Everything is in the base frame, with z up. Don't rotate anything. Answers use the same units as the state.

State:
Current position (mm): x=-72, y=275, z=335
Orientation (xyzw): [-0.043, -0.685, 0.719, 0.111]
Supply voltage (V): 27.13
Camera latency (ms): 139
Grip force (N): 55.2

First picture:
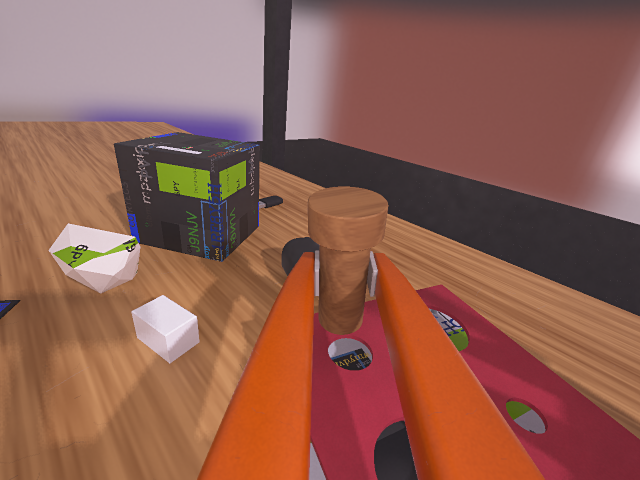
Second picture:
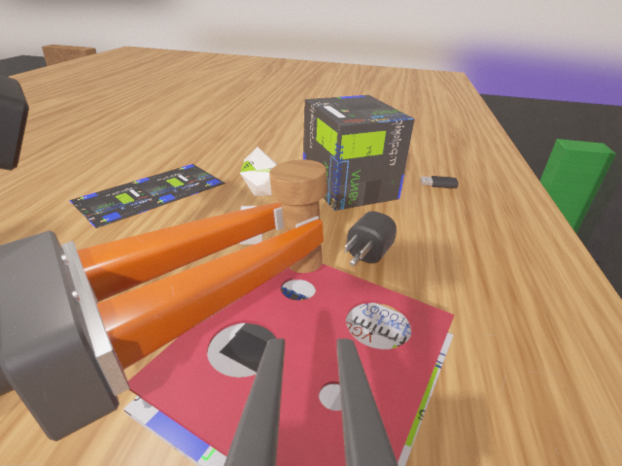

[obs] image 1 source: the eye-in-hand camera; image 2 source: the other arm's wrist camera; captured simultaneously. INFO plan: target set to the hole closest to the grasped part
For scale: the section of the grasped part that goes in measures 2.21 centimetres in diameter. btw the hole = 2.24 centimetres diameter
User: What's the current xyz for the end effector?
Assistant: x=-72, y=275, z=335
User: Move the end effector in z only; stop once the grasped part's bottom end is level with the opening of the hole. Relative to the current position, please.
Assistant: x=0, y=0, z=-13
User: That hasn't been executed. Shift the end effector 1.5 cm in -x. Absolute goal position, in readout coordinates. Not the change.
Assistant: x=-87, y=275, z=335
